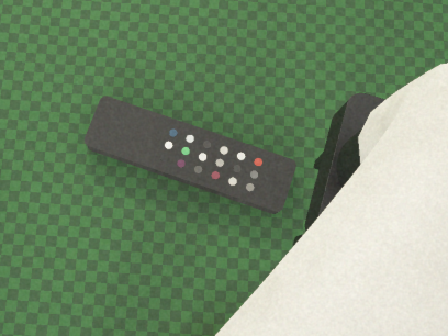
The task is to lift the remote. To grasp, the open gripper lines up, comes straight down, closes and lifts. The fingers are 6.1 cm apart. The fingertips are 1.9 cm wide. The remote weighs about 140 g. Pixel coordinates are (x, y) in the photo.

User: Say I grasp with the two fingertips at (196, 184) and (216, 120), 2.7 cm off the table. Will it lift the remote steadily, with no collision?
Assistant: No.
